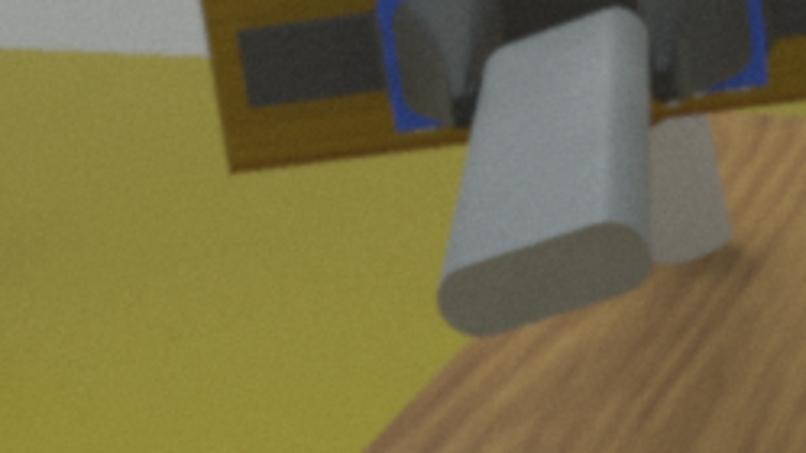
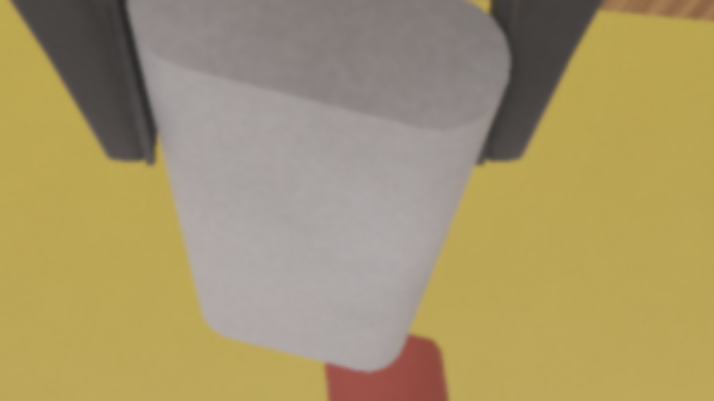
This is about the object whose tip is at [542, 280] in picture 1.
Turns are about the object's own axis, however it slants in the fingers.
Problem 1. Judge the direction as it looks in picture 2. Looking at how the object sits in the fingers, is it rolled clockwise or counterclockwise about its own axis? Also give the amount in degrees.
14° clockwise

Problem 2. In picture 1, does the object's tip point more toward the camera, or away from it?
Toward
